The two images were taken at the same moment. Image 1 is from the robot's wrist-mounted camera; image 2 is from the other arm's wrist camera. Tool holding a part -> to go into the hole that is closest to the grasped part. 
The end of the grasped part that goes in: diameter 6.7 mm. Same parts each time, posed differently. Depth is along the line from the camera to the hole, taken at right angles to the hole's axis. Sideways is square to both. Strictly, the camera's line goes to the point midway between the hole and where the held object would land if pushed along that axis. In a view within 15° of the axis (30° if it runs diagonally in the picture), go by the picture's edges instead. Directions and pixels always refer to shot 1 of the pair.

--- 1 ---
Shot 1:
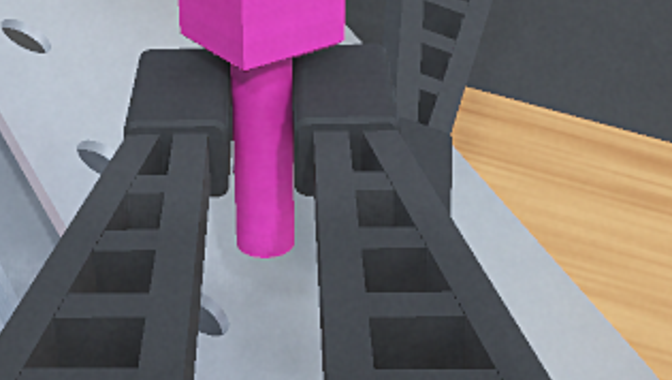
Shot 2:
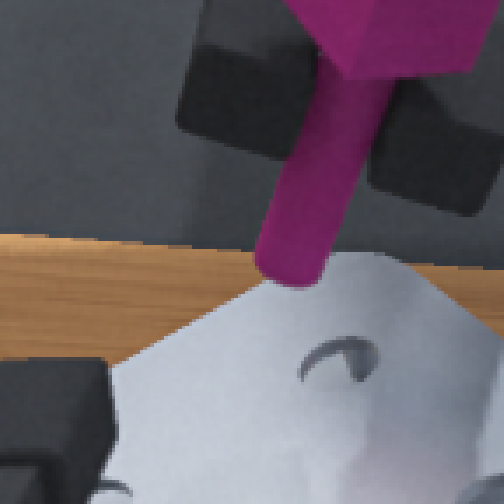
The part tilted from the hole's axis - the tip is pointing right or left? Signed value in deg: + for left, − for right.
-31
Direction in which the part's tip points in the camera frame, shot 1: [0.06, 0.87, 0.48]
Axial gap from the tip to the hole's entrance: 12.5 mm

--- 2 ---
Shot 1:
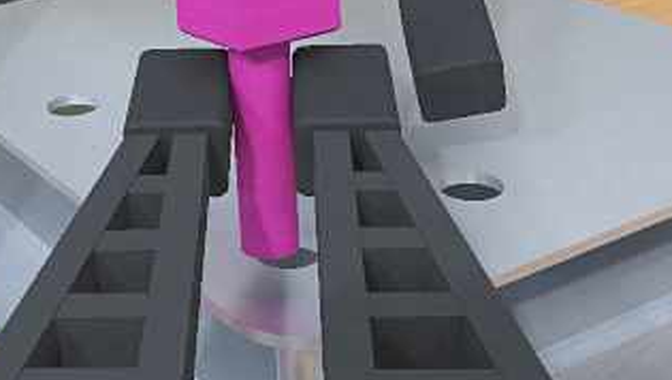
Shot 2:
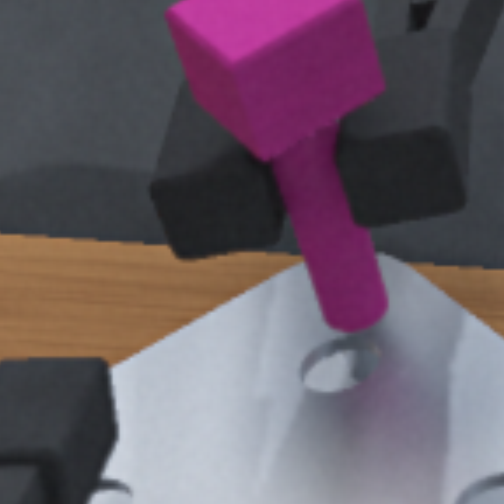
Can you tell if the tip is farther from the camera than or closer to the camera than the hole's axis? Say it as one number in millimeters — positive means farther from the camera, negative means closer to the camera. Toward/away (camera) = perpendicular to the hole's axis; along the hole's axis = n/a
-4.4
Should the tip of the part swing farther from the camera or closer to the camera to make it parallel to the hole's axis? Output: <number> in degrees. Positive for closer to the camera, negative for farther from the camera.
-5
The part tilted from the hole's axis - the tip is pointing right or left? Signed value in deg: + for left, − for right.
-1
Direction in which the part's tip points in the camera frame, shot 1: [0.09, 0.93, 0.36]
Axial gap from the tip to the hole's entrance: 3.1 mm

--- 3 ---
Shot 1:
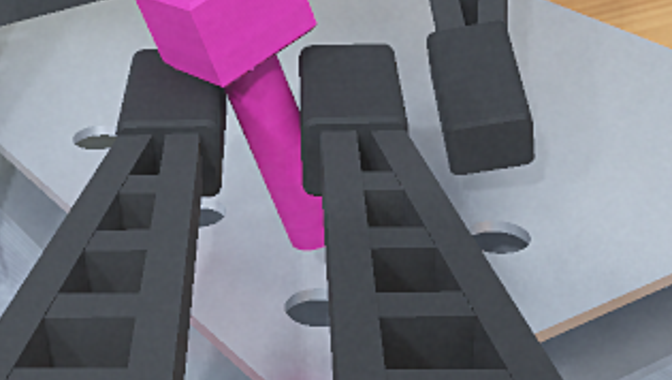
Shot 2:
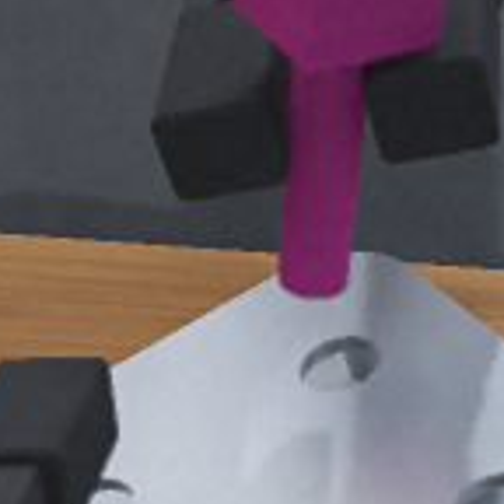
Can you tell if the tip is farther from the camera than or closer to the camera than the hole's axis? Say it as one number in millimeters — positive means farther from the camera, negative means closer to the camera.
0.0
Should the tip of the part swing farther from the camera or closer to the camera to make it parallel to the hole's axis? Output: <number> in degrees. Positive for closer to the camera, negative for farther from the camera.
4
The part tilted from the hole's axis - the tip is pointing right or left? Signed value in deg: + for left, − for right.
-19
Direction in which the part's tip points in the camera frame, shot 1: [0.39, 0.80, 0.46]
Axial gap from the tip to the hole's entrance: 10.4 mm

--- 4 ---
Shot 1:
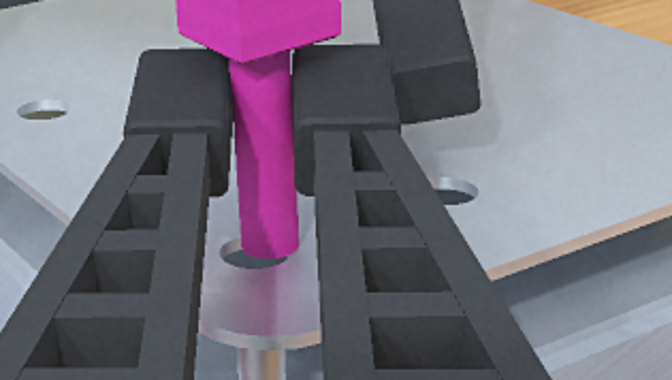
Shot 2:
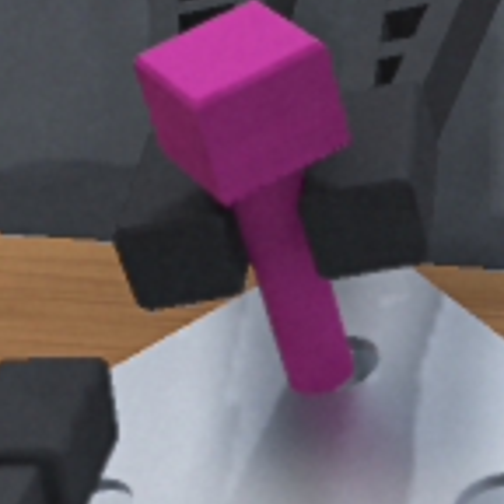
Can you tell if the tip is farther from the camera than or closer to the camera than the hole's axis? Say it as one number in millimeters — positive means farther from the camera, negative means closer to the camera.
1.2
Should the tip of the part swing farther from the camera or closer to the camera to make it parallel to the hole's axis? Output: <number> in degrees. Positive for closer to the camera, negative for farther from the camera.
1
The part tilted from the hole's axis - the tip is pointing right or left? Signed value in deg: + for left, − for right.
-2
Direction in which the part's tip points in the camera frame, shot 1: [0.09, 0.90, 0.43]
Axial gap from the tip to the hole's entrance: 0.3 mm

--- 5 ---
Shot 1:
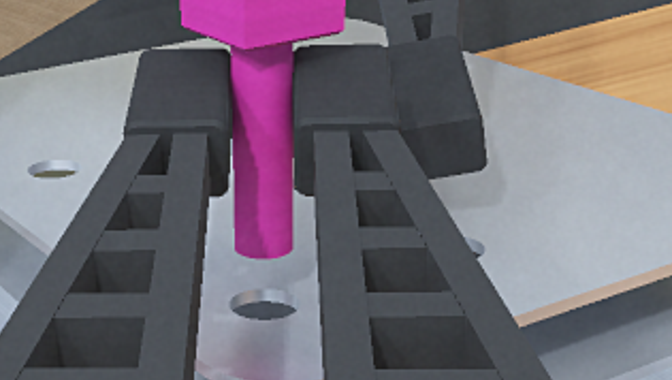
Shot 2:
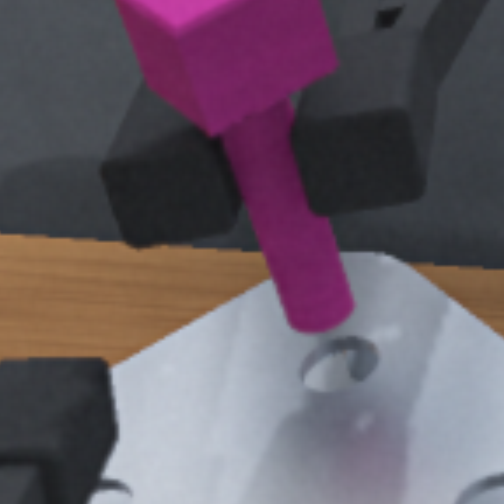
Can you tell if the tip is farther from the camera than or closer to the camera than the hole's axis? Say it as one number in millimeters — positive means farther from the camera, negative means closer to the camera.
0.4
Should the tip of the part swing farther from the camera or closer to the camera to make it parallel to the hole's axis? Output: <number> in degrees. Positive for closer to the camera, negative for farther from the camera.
0
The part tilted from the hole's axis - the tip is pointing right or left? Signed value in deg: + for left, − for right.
0
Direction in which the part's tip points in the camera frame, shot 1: [0.04, 0.93, 0.36]
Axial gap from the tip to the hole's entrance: 6.9 mm

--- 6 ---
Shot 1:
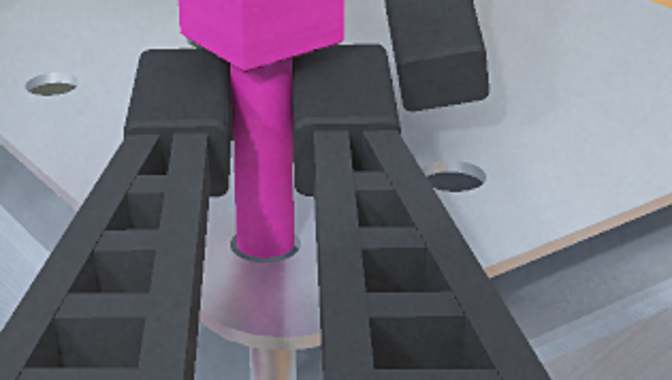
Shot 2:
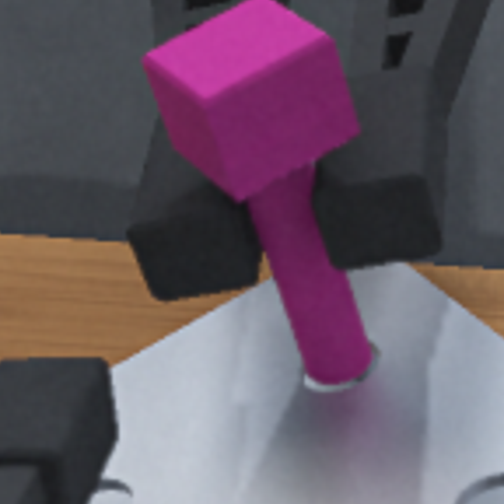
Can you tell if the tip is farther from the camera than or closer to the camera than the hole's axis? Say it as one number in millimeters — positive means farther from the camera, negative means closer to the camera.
0.0
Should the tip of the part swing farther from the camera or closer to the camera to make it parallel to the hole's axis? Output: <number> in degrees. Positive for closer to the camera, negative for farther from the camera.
0
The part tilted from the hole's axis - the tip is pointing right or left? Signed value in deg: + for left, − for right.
0
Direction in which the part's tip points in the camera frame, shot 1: [0.06, 0.87, 0.48]
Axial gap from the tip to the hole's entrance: 0.1 mm
